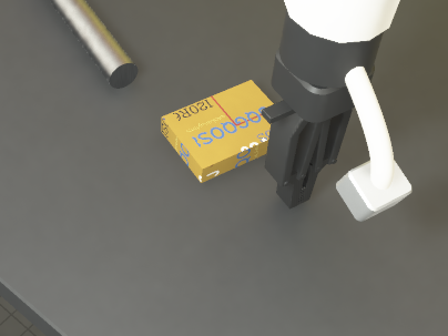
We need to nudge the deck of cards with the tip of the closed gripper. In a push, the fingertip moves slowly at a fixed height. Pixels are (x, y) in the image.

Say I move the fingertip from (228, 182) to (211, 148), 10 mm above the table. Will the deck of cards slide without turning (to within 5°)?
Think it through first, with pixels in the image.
In the image, it goes mostly up.
The center of mass is at (227, 129).
The push's line passes left of the center of mass.
Pushing up, left of the center of mass, turns it clockwise.
Answer: No.
